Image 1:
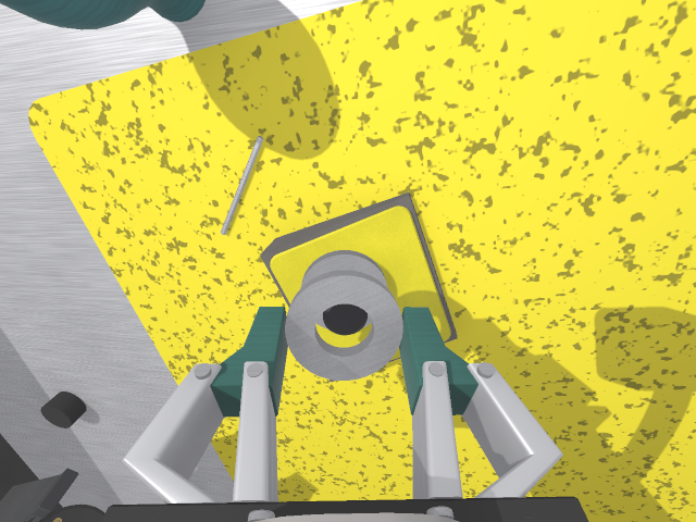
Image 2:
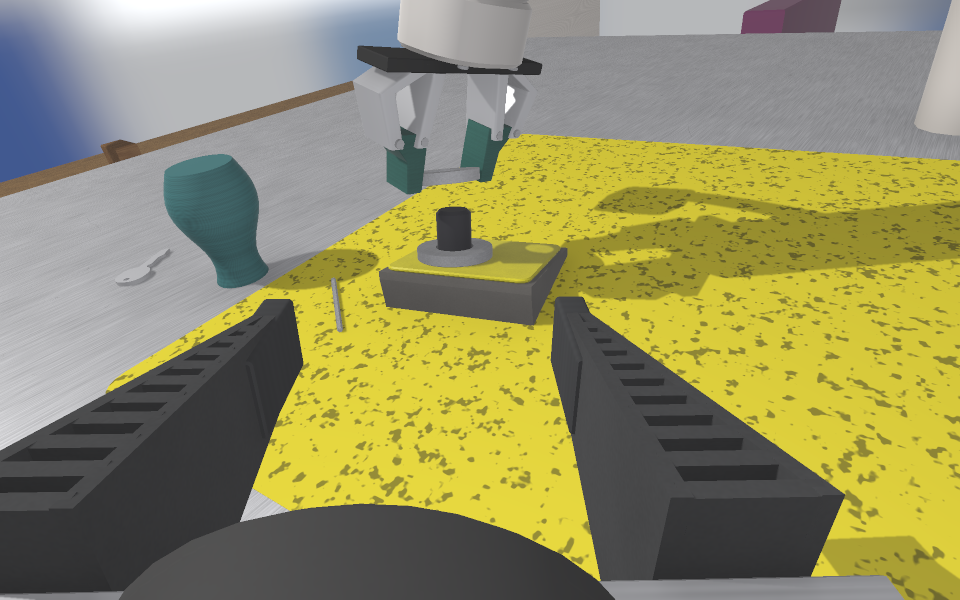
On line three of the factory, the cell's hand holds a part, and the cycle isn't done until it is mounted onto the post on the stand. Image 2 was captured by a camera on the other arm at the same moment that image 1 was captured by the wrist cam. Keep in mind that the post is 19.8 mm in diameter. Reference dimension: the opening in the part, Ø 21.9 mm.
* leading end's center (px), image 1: (344, 322)
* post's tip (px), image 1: (345, 319)
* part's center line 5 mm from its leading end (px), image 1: (344, 329)
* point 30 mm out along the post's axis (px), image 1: (347, 365)
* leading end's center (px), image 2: (441, 181)
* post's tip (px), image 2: (453, 209)
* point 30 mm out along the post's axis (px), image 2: (450, 154)
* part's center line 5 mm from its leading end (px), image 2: (440, 172)
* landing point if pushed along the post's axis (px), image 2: (442, 207)
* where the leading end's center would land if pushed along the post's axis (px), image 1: (343, 303)
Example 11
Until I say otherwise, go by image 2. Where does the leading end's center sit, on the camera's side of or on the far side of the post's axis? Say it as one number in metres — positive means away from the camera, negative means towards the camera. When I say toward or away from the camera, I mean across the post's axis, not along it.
0.005
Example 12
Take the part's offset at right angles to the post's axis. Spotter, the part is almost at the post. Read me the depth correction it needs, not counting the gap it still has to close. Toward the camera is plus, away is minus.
+5 mm
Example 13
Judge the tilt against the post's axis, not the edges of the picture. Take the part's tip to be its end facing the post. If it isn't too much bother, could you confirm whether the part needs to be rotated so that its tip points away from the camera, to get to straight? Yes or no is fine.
Yes
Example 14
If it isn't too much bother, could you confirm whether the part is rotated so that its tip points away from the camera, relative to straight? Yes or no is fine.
No
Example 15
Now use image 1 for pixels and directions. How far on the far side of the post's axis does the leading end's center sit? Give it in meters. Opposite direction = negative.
-0.008
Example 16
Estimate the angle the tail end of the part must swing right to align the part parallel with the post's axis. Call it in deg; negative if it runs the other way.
-1
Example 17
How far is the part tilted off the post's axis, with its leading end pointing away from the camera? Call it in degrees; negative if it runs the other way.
5
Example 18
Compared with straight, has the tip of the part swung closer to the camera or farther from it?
farther
